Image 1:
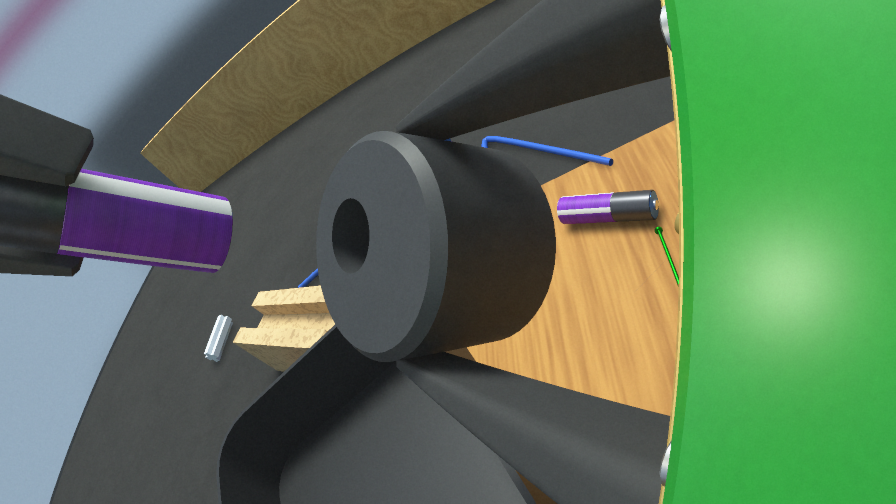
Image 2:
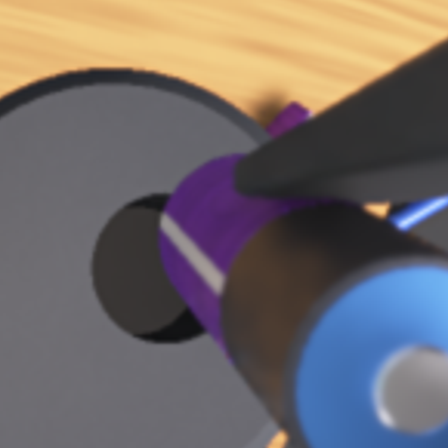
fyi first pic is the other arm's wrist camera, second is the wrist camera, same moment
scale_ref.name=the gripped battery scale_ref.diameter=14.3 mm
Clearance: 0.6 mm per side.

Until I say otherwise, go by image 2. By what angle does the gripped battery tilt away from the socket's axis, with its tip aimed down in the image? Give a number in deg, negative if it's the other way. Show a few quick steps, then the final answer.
Tip at [242, 236]
50 mm back along its center line: [414, 386]
If it were straight, that would be at [412, 208]
The difference has a component of 177.6 px down in the image
At about 18.76 px/mm, that's 177.6 / 18.76 = 9.5 mm
Its tail end leans asin(9.5 / 50) = 11° that way, so its tip points up in the image
So: -11
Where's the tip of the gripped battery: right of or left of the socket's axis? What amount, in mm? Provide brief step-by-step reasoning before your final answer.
Tip at [242, 236], socket at [167, 268]
Gap along the axis ≈ 26.6 mm
Pushed straight in, it lands at [195, 243]
Its miss has a component of 28.2 px right
Scale that way ≈ 9.75 px/mm
Offset = 28.2 / 9.75 = 2.9 mm
So: right, 2.9 mm
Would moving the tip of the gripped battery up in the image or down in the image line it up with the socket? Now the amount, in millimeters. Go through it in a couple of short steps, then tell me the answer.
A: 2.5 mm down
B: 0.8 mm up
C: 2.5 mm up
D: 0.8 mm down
Tip at [242, 236], socket at [167, 268]
Gap along the axis ≈ 26.6 mm
Pushed straight in, it lands at [195, 243]
Its miss has a component of 24.7 px up in the image
Scale that way ≈ 9.82 px/mm
Offset = 24.7 / 9.82 = 2.5 mm
So: A
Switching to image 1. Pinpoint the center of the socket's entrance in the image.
[349, 235]
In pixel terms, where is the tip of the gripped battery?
[218, 234]
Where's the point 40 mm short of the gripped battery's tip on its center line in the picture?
[7, 200]
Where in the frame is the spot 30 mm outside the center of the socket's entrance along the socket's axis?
[205, 236]
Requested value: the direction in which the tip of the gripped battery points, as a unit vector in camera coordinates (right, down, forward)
[0.65, 0.12, 0.75]
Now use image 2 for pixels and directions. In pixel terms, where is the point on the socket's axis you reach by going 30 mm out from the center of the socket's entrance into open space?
[214, 265]
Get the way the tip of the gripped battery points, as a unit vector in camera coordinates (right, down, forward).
[-0.32, -0.22, 0.92]
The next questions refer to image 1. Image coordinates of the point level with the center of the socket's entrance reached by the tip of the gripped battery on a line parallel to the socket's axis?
[340, 234]
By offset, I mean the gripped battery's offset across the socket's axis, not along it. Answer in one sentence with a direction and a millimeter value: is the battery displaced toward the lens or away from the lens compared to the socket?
It is displaced 3.8 mm away from the lens.
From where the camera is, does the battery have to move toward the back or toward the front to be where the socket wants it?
front
